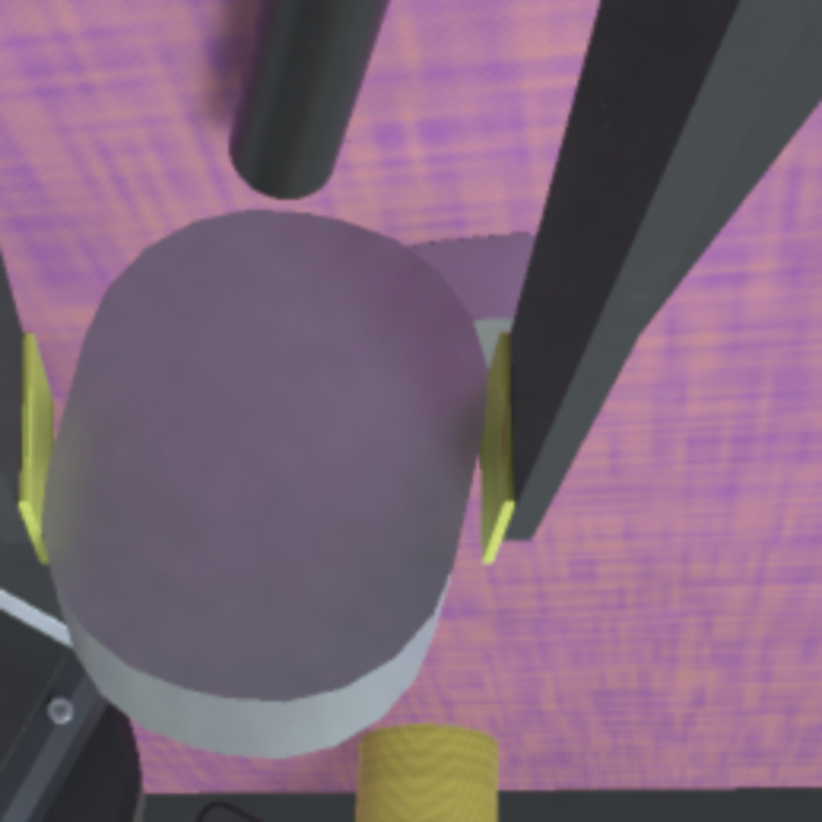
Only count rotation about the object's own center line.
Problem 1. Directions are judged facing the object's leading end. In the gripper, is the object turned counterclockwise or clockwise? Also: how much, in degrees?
13.0° counterclockwise
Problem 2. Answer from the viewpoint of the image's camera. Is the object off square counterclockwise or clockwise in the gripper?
clockwise
